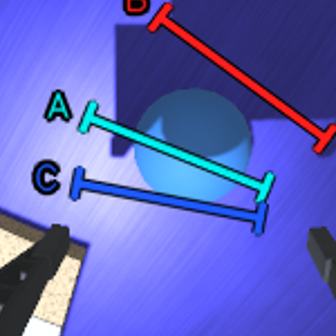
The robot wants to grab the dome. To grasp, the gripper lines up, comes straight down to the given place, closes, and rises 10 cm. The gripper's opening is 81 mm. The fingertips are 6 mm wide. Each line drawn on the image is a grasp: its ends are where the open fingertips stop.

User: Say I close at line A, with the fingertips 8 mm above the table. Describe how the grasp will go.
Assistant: It's held firmly, and lifts cleanly.
